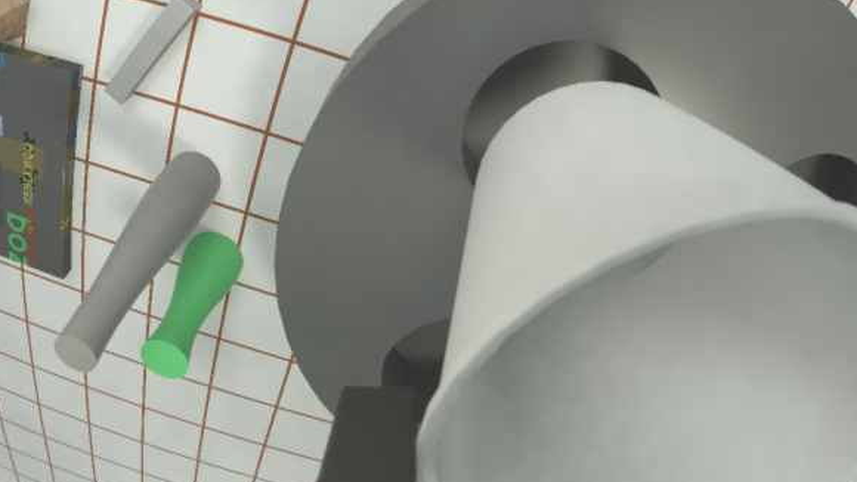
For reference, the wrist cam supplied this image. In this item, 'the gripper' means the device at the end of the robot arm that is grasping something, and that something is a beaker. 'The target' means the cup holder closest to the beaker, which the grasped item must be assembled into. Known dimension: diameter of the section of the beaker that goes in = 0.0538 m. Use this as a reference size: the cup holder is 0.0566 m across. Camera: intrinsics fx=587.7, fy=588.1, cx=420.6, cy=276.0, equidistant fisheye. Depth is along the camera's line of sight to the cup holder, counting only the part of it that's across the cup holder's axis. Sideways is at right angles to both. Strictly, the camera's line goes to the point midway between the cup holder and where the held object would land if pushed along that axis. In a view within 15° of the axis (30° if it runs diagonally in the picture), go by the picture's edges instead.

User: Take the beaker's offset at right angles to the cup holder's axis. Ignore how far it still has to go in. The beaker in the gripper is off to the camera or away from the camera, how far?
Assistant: Away from the camera, 1 mm.
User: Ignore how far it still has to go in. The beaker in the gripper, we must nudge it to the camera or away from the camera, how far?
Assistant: To the camera, 1 mm.
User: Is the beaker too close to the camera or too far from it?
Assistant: Too far
